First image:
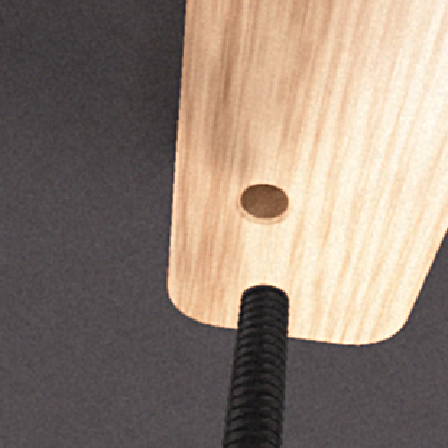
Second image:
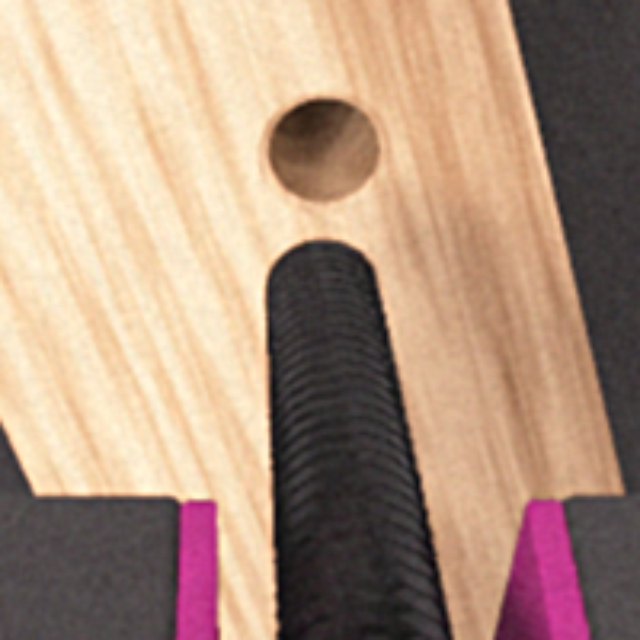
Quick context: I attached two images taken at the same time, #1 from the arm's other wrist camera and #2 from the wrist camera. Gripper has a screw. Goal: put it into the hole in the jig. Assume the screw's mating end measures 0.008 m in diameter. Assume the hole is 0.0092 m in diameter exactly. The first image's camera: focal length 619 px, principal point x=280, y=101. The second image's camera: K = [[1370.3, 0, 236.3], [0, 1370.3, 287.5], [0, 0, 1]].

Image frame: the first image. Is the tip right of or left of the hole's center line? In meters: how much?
right, 0.0019 m

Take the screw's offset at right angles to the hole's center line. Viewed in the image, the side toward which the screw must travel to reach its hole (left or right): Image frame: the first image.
Left

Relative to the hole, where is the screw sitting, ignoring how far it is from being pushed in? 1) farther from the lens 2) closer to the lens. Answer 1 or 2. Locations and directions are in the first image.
2

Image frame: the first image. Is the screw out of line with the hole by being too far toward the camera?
Yes

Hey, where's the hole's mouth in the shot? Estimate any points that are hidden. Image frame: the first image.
x=264, y=204

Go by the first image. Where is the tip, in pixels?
x=265, y=298

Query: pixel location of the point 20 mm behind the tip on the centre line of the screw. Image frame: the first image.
x=253, y=426

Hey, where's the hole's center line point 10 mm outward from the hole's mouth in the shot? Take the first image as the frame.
x=259, y=245

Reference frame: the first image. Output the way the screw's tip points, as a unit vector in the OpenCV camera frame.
[0.06, -0.57, 0.82]

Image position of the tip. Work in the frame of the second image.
x=321, y=288

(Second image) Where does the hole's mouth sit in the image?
x=324, y=155

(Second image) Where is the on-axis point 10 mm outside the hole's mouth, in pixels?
x=332, y=202

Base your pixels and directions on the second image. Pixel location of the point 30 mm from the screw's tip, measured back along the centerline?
x=355, y=565

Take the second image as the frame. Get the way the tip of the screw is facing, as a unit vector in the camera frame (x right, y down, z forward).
[0.00, -0.44, 0.90]

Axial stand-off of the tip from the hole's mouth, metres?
0.0214 m

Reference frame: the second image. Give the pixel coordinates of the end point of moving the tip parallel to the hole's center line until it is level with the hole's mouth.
x=306, y=171

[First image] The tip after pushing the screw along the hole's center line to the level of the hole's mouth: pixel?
x=274, y=202
